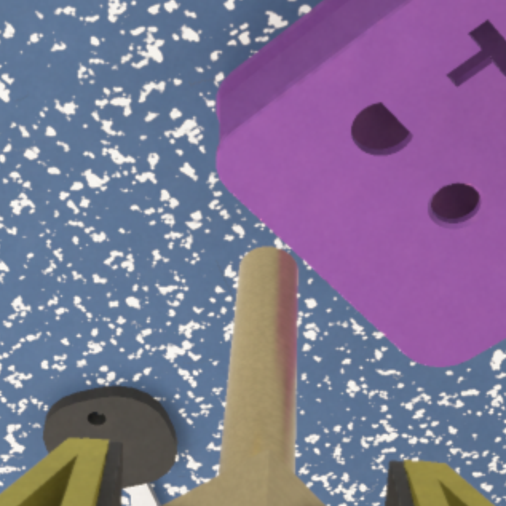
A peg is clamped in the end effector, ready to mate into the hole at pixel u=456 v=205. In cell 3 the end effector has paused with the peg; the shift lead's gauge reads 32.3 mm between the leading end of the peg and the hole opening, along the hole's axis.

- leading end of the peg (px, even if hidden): (268, 267)
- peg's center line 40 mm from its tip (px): (255, 500)
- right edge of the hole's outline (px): (481, 201)
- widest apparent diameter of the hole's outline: 51 px
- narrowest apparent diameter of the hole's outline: 39 px
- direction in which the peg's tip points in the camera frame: [0.12, -0.44, 0.89]
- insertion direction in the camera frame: [0.04, -0.51, 0.86]
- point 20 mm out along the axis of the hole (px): (483, 286)
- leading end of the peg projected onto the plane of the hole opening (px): (259, 137)

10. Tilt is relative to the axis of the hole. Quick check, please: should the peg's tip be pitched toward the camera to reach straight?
Yes

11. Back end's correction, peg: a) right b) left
a

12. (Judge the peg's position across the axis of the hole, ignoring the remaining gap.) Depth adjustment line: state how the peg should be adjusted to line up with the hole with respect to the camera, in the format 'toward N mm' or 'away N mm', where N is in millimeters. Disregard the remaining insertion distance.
away 20.1 mm

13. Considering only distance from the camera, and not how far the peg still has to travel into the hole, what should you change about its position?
Move it farther from the camera
